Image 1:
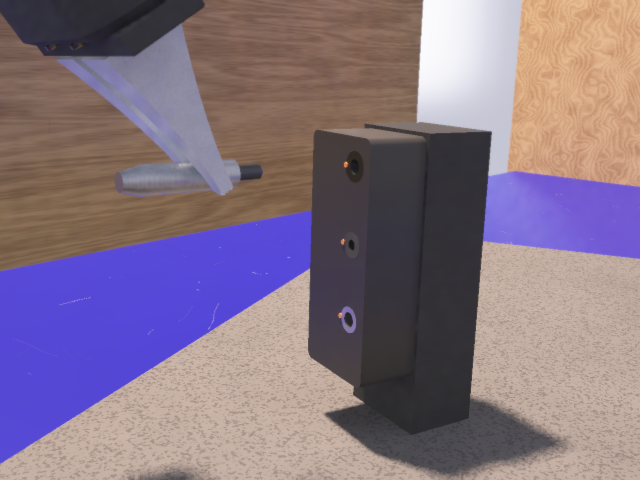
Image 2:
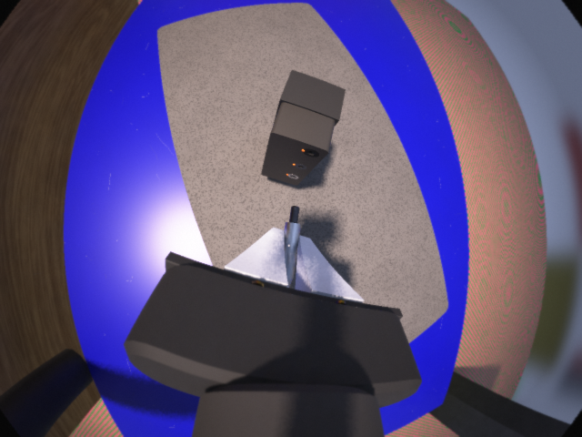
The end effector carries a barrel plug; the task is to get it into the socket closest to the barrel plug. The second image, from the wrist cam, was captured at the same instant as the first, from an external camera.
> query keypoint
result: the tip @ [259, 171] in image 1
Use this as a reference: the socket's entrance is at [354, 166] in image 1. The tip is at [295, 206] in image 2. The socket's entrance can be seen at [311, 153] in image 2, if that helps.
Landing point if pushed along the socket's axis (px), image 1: [353, 166]
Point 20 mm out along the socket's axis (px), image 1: [308, 169]

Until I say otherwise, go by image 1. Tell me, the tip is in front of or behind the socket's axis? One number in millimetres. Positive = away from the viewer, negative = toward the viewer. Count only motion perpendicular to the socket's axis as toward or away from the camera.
1

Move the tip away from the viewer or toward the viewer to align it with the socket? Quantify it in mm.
1 mm toward
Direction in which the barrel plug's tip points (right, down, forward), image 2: [0.14, -0.98, 0.12]
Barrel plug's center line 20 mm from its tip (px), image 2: [291, 237]
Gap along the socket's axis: 39 mm
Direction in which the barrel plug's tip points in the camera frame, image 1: [0.79, -0.12, 0.61]
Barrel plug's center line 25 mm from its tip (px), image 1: [195, 176]
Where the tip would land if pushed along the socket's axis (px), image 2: [309, 152]

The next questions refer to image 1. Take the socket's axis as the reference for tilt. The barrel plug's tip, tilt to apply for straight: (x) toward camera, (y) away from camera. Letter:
x

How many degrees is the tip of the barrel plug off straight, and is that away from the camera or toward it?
7°, away from the camera
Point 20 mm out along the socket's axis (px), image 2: [304, 179]
